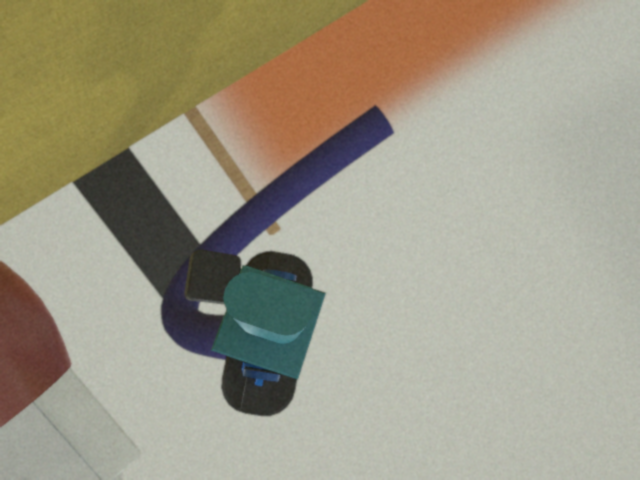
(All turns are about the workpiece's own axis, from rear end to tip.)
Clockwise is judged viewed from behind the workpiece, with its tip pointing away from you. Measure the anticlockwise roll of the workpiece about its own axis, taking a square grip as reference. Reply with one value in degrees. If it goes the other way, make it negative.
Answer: 8.9
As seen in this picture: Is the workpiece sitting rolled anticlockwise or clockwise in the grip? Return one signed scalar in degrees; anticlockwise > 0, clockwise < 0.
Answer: -8.9
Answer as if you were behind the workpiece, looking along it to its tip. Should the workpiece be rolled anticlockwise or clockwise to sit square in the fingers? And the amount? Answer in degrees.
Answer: 8.9 degrees clockwise
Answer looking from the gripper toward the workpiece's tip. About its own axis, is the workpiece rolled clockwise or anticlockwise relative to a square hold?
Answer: anticlockwise
